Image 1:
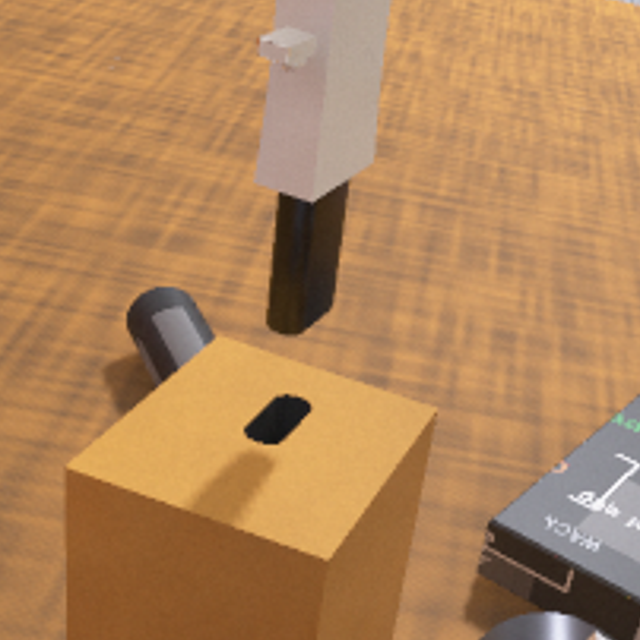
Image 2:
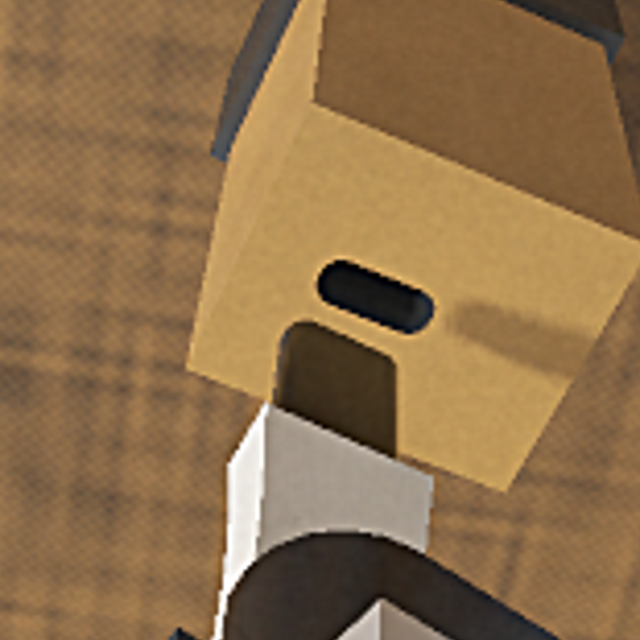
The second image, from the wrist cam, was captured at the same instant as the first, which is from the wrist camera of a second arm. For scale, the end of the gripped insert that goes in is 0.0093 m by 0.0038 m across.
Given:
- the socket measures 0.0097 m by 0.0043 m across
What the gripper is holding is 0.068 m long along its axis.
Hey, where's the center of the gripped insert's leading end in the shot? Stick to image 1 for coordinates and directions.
(300, 315)
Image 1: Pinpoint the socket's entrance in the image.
(278, 418)
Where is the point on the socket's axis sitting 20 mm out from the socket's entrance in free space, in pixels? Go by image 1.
(298, 239)
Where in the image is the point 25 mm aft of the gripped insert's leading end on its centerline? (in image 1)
(328, 63)
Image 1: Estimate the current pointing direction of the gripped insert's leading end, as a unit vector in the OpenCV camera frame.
[-0.20, 0.81, 0.56]
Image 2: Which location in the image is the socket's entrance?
(375, 297)
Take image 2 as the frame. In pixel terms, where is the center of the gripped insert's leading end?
(339, 356)
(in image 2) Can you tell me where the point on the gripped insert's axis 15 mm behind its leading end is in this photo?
(331, 471)
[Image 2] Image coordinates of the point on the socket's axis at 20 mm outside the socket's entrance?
(370, 437)
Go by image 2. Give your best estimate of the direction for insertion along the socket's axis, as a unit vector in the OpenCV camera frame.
[0.01, -0.44, 0.90]
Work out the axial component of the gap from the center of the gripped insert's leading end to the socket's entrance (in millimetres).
11 mm
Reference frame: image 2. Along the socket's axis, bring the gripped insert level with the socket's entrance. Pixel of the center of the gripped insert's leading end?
(344, 285)
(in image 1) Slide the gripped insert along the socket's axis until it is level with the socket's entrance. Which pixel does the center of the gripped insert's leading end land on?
(289, 406)
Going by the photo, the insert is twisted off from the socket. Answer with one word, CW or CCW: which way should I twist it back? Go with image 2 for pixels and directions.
CCW
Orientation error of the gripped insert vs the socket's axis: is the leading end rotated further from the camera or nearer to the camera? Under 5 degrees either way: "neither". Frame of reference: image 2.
neither
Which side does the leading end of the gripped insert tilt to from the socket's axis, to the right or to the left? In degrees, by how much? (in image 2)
0 degrees
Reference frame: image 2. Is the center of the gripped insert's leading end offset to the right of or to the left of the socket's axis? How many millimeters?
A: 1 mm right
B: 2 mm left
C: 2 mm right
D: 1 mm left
B
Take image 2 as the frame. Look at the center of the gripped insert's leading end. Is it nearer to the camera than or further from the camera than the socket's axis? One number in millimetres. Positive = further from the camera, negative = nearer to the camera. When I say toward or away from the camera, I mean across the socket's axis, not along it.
-1
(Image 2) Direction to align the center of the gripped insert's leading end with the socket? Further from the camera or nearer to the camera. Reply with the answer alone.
further
